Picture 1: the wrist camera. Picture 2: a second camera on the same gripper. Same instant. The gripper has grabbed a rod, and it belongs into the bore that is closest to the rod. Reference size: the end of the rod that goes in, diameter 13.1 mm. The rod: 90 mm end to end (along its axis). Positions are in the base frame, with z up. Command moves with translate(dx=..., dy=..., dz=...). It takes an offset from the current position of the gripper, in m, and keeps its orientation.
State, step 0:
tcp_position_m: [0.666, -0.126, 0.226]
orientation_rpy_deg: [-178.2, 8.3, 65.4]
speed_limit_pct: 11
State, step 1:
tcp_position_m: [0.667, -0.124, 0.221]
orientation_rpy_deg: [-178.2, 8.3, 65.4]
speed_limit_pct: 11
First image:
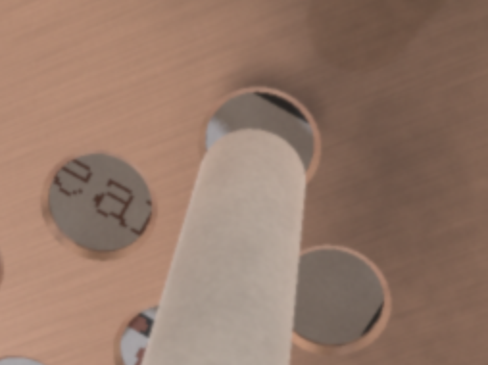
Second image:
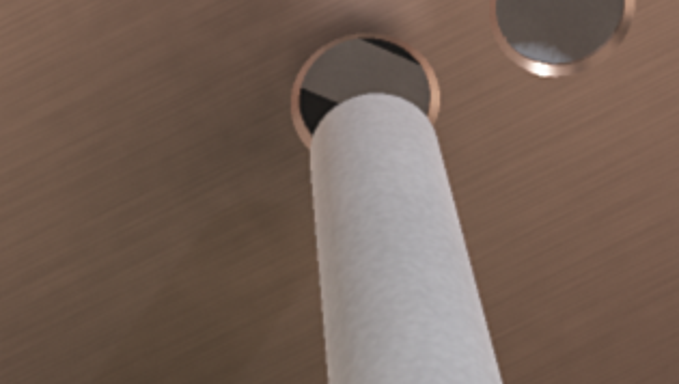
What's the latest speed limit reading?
11%
